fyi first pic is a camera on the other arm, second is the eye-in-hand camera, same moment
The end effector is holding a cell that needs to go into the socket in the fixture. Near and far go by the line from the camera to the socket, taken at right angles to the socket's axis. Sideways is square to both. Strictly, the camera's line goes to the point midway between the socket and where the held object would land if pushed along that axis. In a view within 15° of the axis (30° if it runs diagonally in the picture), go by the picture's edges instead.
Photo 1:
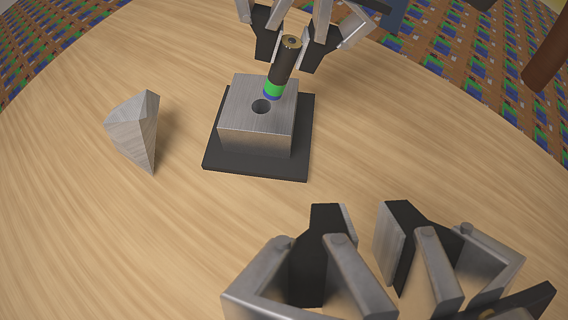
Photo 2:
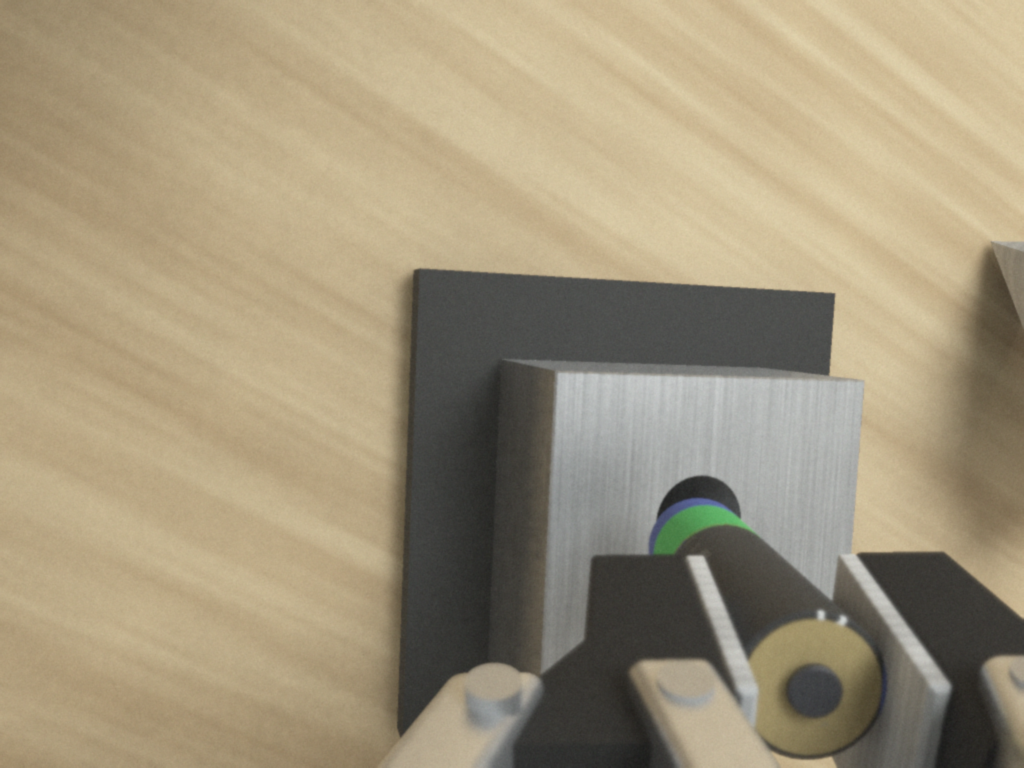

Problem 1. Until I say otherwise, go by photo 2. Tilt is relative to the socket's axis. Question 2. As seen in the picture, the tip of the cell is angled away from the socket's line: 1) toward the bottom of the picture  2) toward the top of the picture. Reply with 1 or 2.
2
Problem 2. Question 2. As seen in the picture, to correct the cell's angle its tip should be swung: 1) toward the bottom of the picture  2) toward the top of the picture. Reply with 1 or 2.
1
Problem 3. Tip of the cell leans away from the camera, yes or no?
Yes
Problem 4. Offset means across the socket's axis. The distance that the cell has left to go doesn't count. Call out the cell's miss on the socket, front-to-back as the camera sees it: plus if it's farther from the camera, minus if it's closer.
-8 mm
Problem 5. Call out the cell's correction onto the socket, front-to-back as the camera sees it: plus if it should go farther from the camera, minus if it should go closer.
+8 mm
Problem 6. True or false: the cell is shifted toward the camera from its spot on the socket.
True
